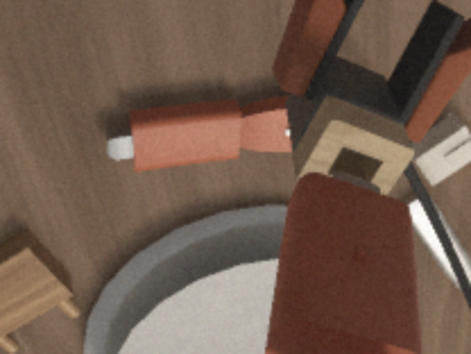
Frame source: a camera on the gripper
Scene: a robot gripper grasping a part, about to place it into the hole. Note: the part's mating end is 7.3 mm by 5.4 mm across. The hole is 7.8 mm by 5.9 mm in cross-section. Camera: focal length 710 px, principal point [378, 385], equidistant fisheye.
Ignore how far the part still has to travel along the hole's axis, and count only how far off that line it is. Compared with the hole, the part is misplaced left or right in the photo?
Left

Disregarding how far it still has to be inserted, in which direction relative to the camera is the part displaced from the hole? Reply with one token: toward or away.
toward

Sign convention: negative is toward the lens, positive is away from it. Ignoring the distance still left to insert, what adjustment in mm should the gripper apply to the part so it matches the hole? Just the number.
4.9

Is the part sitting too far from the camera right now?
No

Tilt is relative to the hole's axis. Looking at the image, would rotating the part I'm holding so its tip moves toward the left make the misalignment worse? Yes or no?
No

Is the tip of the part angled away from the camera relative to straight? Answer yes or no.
yes

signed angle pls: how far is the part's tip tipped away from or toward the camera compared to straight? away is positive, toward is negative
+6.4°

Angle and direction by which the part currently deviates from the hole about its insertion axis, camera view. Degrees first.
6.7° counterclockwise

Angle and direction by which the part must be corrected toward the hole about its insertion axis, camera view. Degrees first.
6.7° clockwise
